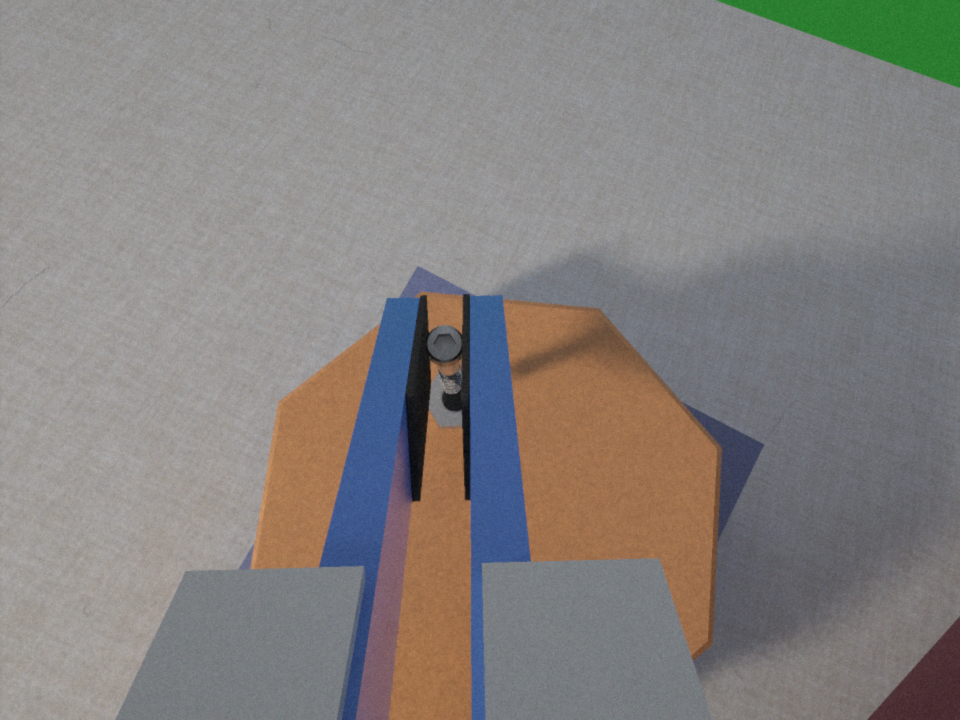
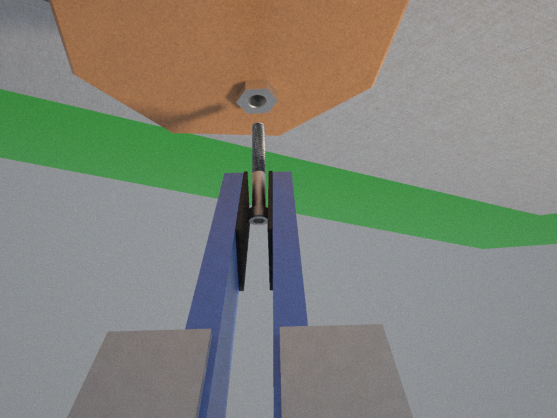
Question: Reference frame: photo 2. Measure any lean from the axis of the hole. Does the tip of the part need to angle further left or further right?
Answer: Further left
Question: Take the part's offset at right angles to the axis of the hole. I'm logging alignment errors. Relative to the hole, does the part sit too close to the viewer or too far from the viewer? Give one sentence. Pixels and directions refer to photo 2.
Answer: It sits too far from the viewer.
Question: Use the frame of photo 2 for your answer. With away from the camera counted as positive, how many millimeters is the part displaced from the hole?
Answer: 1 mm
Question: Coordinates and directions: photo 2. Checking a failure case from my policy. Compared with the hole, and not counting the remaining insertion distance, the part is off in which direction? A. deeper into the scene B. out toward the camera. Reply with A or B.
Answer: A
